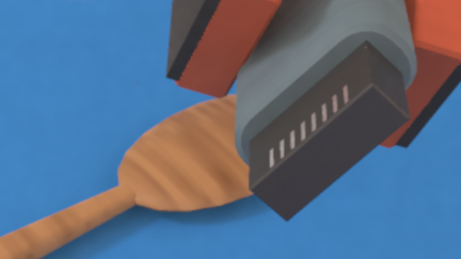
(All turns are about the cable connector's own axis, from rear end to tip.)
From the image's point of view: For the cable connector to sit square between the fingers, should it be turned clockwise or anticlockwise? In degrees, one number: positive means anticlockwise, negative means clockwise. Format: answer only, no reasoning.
26
